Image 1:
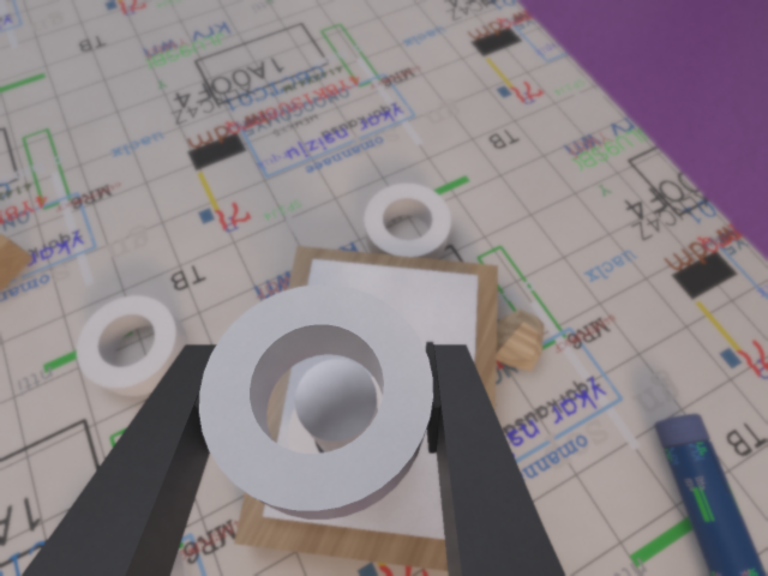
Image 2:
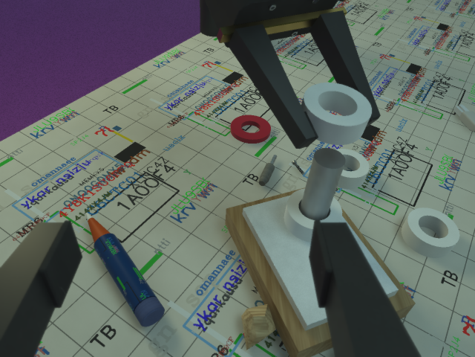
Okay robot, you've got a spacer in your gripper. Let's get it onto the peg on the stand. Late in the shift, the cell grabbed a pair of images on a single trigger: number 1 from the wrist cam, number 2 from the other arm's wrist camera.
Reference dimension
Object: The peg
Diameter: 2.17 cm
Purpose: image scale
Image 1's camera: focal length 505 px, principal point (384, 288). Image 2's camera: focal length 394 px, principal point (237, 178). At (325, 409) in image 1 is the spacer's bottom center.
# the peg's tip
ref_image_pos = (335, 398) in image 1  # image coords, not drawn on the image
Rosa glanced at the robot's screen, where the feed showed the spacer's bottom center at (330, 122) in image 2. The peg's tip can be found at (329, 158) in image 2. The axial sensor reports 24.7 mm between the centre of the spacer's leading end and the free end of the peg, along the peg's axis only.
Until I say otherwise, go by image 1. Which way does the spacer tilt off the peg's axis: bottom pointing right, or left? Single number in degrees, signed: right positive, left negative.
0
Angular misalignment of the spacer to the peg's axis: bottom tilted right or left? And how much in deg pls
0°
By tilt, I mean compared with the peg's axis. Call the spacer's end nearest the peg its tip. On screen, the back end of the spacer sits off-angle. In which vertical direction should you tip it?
Down
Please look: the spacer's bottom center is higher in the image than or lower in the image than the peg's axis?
lower
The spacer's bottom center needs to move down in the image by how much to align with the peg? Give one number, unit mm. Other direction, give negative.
-7.7
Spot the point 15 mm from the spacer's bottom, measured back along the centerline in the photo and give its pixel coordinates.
(317, 386)
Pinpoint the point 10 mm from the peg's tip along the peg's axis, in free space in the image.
(332, 389)
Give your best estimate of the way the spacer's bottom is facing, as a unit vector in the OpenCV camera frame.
[0.00, 0.49, 0.87]
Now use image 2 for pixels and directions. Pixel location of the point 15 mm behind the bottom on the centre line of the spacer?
(337, 104)
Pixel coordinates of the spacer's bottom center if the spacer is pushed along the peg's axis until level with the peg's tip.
(322, 151)
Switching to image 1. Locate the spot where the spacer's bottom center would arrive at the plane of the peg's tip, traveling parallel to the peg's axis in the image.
(335, 428)
